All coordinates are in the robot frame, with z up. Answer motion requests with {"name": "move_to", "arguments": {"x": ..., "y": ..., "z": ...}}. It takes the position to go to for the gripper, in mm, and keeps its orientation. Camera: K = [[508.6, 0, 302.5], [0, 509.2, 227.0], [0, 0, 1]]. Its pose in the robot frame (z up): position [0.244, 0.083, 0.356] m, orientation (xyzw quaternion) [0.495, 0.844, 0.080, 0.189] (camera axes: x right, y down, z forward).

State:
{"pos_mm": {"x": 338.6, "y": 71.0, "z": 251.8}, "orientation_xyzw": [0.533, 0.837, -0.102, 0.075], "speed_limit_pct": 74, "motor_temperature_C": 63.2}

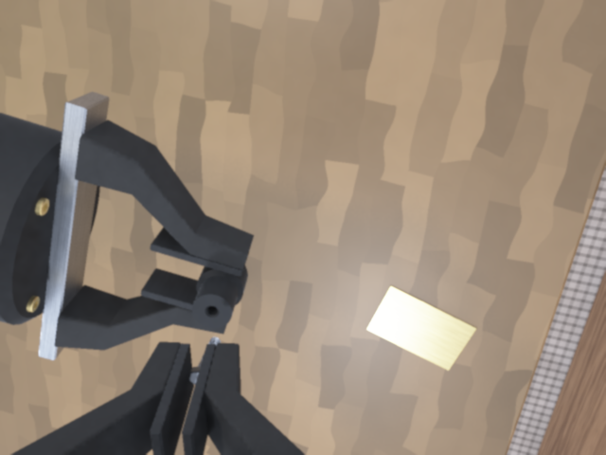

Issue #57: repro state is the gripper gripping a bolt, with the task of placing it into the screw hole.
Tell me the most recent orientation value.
[0.533, 0.837, -0.102, 0.075]

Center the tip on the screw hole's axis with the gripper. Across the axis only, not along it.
{"name": "move_to", "arguments": {"x": 336.5, "y": 67.1, "z": 252.7}}
